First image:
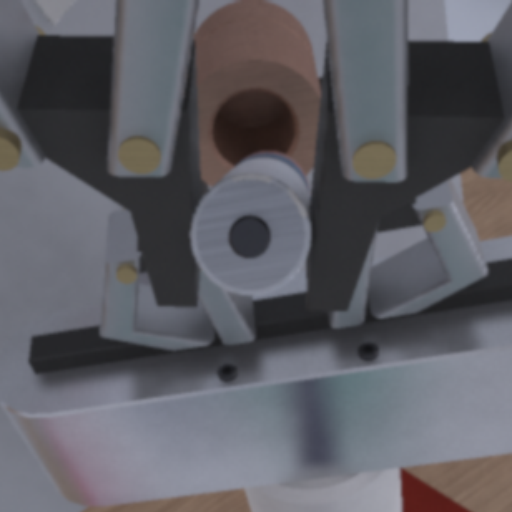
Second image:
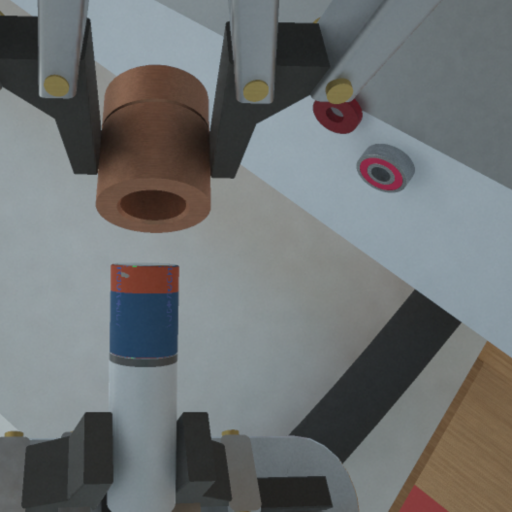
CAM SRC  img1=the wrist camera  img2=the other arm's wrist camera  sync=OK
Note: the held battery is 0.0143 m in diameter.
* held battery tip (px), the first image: (267,194)
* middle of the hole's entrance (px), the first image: (253,133)
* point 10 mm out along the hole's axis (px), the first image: (255,159)
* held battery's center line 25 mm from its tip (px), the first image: (260,211)
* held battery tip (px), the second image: (145,263)
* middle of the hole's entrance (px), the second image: (153,208)
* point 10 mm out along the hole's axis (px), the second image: (151,248)
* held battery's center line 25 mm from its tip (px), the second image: (143,383)
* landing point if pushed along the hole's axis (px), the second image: (147,199)
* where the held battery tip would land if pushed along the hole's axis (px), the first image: (264,153)
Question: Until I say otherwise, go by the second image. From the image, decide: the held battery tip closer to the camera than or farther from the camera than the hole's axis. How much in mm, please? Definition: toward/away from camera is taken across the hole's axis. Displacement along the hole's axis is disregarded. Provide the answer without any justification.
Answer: 4 mm closer
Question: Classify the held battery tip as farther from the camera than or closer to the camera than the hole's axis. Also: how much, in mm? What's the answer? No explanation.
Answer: 4 mm closer
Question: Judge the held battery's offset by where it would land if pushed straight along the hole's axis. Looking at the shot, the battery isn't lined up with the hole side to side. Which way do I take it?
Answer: Right
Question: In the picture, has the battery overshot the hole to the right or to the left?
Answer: It has overshot to the left.
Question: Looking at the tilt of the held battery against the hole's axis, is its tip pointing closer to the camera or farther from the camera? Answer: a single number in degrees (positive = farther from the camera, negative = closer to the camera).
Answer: -24
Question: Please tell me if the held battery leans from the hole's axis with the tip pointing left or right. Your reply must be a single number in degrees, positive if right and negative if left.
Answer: -1
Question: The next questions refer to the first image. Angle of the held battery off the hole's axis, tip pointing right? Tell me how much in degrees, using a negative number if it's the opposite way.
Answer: 3
